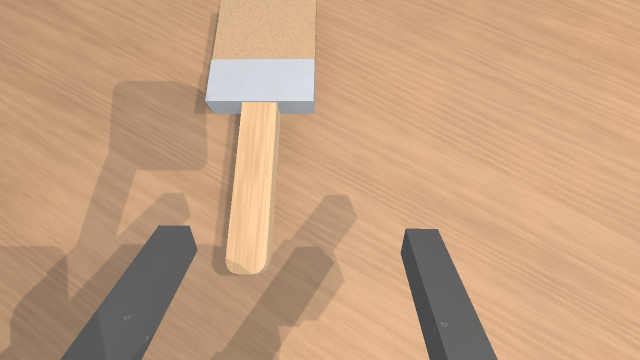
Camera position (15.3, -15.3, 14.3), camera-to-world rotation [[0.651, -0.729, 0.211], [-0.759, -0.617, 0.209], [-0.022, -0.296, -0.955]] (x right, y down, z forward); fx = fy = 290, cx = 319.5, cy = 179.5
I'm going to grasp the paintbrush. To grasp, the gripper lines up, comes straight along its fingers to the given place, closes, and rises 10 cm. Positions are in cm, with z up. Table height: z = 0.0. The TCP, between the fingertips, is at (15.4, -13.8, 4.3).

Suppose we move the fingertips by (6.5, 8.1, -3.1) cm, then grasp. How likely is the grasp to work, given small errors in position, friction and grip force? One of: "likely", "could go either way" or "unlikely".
could go either way
